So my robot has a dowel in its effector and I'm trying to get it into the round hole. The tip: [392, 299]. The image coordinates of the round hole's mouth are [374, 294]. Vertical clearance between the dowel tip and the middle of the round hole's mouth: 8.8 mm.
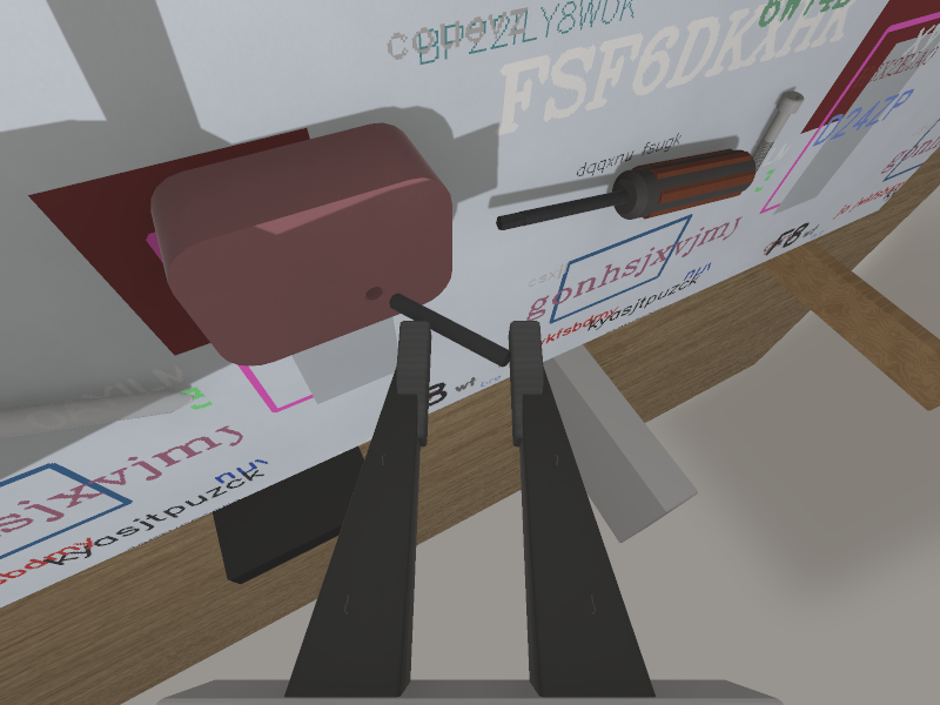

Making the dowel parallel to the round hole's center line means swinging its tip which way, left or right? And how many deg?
Right, 30.5 deg

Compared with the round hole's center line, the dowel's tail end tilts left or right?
Right

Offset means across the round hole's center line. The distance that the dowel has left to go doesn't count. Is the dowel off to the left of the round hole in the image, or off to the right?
It's off to the right.

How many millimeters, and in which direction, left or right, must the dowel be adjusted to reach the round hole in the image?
4.0 mm, left

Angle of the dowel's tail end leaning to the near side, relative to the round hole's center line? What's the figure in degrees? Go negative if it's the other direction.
-9.7

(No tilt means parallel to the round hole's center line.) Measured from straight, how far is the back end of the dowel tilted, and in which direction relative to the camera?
9.7°, away from the camera

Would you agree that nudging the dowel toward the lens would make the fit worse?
Yes

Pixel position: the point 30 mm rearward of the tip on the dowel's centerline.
[481, 346]

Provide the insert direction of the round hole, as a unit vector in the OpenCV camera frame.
[-0.47, -0.75, 0.47]

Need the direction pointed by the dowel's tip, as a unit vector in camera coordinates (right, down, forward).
[-0.86, -0.46, 0.22]

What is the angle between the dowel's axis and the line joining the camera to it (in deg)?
65.9 deg

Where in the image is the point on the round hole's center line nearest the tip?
[385, 314]

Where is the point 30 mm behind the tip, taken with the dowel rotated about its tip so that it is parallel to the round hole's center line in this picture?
[437, 378]

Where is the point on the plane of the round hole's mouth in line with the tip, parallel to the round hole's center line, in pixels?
[381, 279]
